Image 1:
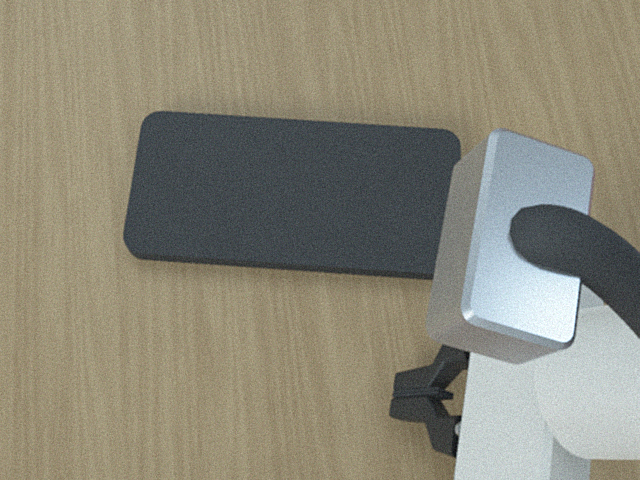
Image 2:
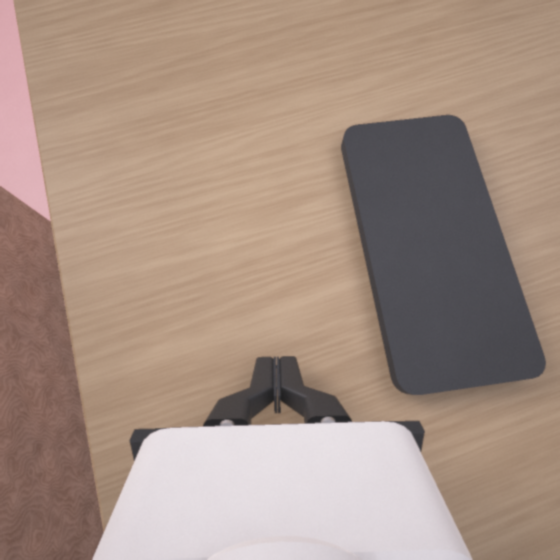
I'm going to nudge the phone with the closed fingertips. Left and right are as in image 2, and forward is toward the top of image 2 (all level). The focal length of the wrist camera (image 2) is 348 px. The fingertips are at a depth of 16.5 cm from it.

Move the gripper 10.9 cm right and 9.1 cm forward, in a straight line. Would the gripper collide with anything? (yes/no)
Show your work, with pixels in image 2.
Path of the gripper's tip: (276, 364) to (474, 194)
Height above the table: 0.5 cm to 0.5 cm
After 5.1 cm, a finger hits the phone at (382, 310).
Answer: yes
